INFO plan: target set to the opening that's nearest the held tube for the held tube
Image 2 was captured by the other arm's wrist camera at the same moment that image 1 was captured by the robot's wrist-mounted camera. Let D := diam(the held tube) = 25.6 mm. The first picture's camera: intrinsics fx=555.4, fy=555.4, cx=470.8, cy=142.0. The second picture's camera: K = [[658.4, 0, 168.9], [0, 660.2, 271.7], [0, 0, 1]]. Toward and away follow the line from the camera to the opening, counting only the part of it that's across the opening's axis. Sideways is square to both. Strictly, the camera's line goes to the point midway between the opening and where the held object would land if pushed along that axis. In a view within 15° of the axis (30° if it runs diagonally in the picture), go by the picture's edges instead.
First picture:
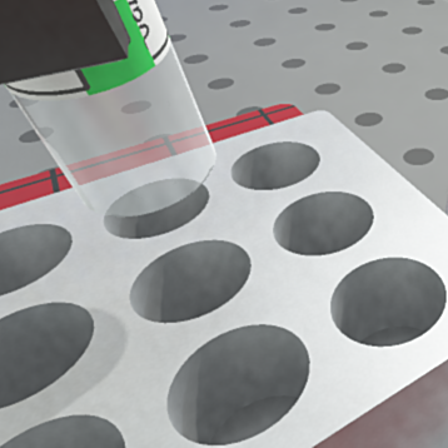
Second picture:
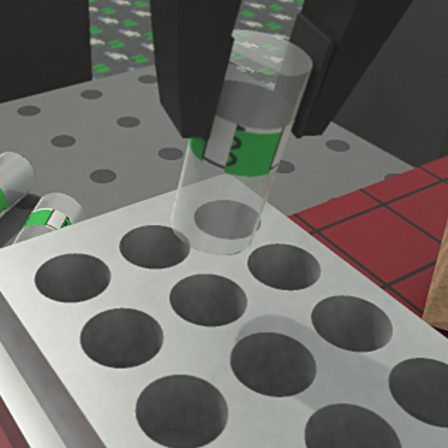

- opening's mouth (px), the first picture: (192, 278)
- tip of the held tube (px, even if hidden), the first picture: (152, 173)
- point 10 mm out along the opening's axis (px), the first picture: (180, 246)
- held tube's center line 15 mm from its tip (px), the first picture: (122, 116)
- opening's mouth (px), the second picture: (208, 299)
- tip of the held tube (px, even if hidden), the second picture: (211, 230)
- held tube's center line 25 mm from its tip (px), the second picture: (231, 160)
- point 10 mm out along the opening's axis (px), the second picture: (210, 276)
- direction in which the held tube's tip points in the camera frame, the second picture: [-0.18, 0.74, 0.65]
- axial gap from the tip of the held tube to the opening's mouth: 29 mm
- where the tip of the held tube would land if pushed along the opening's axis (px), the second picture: (205, 301)
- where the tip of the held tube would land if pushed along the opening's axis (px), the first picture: (189, 274)

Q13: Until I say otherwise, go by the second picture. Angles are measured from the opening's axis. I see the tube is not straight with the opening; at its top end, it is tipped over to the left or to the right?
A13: It is tipped to the right.

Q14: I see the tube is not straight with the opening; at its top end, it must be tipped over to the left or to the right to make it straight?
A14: It must be tipped to the left.

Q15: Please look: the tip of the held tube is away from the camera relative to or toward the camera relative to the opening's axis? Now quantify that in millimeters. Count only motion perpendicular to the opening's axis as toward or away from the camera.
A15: 1 mm toward

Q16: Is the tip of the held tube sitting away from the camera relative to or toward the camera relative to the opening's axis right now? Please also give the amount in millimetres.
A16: 1 mm toward
